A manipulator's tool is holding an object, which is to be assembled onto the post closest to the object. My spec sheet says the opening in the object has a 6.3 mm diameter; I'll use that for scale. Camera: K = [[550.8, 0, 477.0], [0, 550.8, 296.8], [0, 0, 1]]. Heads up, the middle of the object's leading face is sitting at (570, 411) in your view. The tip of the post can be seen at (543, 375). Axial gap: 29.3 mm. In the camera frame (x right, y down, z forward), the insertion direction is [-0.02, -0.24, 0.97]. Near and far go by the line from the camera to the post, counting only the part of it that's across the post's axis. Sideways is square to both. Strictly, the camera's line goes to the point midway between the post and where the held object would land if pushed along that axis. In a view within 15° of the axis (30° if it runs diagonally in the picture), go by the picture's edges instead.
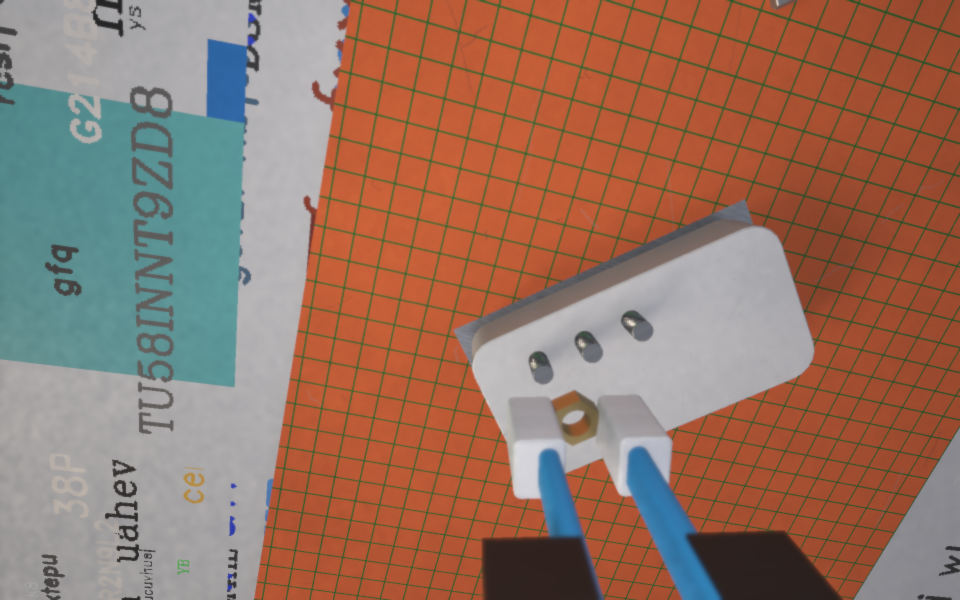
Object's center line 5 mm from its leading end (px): (576, 423)
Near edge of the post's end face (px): (539, 365)
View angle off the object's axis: 33°
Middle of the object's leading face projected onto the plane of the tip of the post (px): (551, 363)
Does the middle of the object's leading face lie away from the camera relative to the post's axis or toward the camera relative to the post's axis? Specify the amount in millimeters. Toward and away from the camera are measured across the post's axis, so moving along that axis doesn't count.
2 mm toward
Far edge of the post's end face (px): (546, 384)
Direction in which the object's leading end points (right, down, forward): [-0.08, -0.32, 0.95]
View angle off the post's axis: 23°
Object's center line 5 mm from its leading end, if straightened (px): (574, 421)
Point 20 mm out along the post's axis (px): (554, 406)
